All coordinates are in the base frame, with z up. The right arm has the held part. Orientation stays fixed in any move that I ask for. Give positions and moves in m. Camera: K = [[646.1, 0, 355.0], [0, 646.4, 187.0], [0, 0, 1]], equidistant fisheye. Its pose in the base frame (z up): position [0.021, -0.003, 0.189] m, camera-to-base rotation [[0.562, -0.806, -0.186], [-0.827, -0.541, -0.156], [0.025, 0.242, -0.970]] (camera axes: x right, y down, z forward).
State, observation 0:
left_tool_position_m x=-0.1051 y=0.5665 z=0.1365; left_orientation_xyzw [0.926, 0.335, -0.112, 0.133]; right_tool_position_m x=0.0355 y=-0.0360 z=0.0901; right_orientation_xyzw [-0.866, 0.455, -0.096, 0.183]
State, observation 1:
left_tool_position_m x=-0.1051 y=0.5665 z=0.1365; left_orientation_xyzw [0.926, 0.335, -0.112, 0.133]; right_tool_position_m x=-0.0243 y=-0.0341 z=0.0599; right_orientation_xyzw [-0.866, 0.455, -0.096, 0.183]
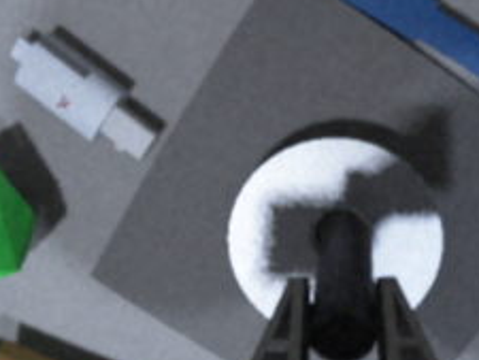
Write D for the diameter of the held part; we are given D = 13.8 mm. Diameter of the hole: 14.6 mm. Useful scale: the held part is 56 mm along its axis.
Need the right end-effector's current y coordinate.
-0.0341 m

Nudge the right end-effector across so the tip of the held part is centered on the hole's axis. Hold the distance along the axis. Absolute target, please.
x=-0.0258 y=-0.0329 z=0.0599

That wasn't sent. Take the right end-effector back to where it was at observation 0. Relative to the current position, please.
x=0.0598 y=-0.0019 z=0.0302

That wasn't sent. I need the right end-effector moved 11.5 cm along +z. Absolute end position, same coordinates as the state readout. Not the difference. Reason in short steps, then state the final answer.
Now at x=-0.0243 y=-0.0341 z=0.0599
Move by x=0.0000 y=0.0000 z=0.1150
x: -0.0243 + 0.0000 = -0.0243
y: -0.0341 + 0.0000 = -0.0341
z: 0.0599 + 0.1150 = 0.1749
Answer: x=-0.0243 y=-0.0341 z=0.1749
